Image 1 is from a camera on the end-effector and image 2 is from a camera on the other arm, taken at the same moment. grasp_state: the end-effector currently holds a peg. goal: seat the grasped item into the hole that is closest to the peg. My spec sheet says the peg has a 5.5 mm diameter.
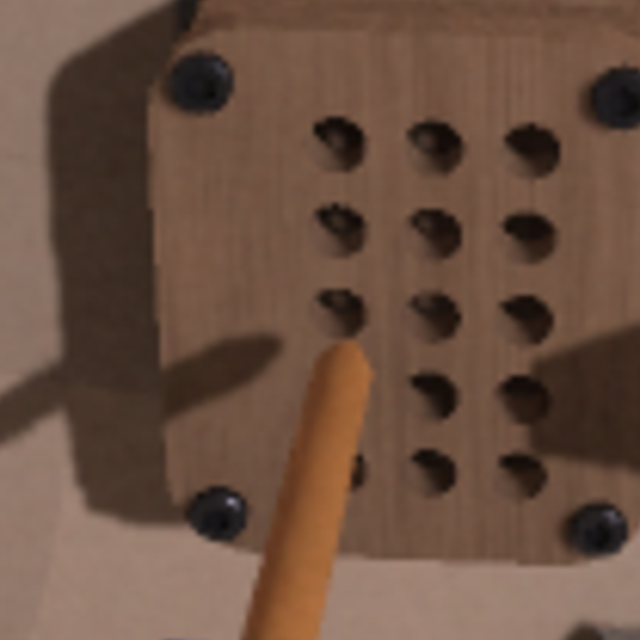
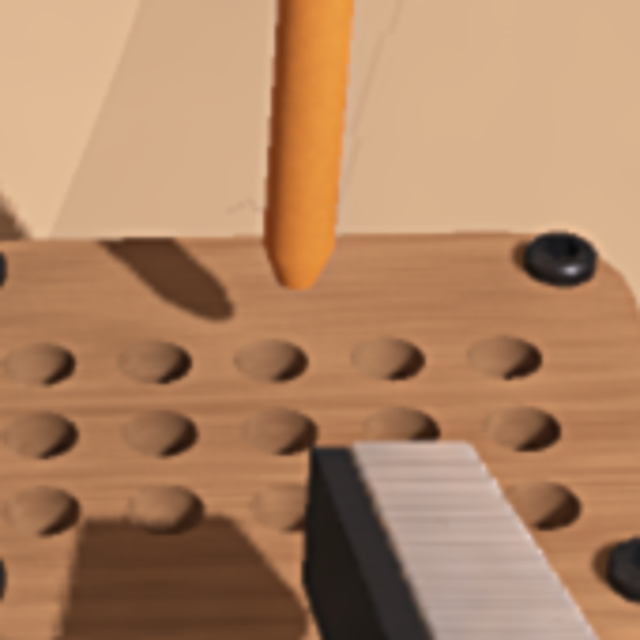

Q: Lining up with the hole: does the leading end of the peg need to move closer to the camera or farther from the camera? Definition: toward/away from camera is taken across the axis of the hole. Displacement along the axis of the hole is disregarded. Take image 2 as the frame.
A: Farther

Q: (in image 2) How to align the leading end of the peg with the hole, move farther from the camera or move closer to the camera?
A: Farther

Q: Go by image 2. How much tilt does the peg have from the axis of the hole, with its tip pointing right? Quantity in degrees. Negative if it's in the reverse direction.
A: -0.7

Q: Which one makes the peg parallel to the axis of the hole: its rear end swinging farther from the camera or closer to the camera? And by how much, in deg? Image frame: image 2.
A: 0.7° closer
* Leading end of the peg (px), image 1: (346, 354)
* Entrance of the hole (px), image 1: (337, 314)
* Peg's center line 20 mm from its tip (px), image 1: (316, 482)
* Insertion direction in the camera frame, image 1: [0.03, -0.36, 0.93]
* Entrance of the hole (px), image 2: (271, 360)
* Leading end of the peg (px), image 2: (295, 278)
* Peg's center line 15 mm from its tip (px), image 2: (307, 112)
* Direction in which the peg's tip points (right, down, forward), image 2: [0.02, 0.80, 0.60]
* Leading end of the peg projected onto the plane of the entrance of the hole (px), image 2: (290, 375)
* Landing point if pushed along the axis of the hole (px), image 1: (357, 302)

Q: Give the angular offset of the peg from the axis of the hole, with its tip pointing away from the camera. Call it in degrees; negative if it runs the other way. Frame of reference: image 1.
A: 0.6
